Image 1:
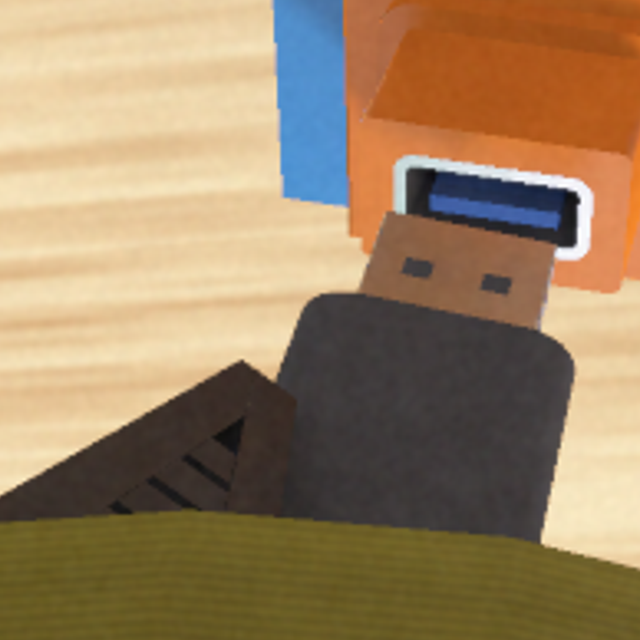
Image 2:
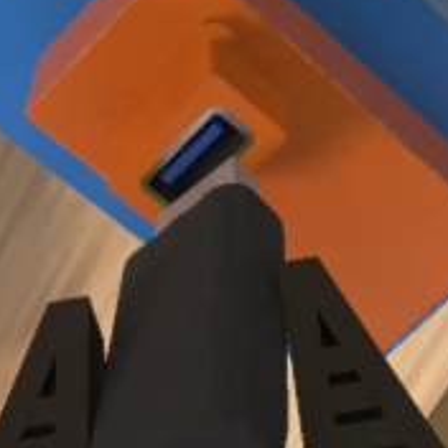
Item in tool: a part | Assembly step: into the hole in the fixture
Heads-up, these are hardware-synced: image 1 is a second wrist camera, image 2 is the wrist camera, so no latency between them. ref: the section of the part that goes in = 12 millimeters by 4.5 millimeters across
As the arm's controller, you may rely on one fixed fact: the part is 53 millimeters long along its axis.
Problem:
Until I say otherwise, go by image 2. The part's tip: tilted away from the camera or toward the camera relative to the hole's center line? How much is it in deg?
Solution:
Toward, 1°

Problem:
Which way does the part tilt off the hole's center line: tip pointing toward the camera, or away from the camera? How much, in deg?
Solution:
Toward, 1°

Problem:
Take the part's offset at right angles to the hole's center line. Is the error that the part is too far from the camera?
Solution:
Yes

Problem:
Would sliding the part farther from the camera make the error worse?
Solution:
Yes

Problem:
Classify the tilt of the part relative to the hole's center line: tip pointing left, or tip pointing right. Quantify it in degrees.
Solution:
Right, 3°

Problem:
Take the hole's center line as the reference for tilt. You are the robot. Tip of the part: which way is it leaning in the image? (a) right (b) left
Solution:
a

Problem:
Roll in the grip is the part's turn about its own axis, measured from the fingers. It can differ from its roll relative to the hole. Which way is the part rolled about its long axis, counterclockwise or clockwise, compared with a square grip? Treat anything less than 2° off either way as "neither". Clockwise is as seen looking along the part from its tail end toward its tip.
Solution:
Counterclockwise

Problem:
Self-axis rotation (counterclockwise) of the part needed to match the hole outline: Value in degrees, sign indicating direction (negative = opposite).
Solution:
6
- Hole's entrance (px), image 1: [491, 207]
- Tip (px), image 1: [468, 251]
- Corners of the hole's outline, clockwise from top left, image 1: [405, 164], [580, 190], [576, 250], [405, 224]
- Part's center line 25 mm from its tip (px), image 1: [394, 504]
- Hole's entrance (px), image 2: [196, 161]
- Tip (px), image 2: [207, 198]
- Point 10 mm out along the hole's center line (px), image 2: [197, 197]
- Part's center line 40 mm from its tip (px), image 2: [190, 402]
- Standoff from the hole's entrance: 7.8 mm
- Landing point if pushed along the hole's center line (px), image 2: [207, 169]
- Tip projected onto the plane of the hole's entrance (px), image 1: [492, 188]
